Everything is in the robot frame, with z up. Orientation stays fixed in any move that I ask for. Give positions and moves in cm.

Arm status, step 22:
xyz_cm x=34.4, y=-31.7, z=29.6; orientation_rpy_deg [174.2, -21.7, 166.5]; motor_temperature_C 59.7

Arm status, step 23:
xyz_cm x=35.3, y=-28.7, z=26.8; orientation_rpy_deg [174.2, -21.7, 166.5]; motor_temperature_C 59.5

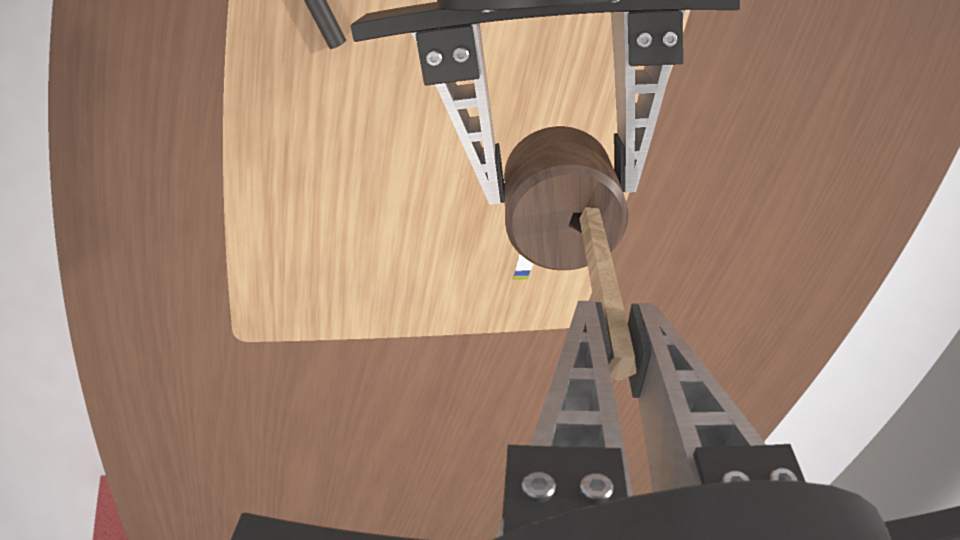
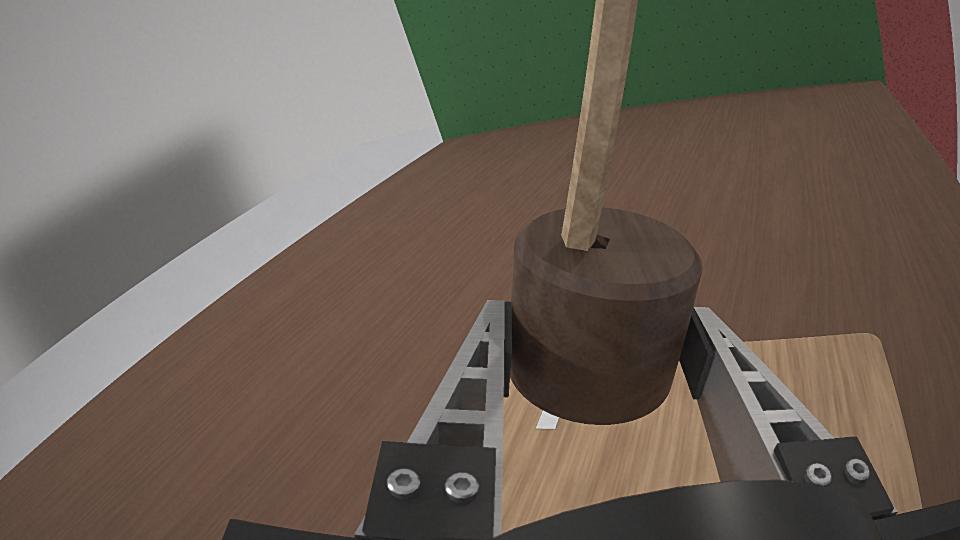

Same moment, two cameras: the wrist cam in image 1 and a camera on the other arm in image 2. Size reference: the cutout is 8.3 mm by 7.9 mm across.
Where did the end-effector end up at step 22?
x=34.4, y=-31.7, z=29.6
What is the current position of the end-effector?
x=35.3, y=-28.7, z=26.8
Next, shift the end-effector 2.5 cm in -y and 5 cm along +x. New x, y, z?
x=40.3, y=-31.2, z=26.8
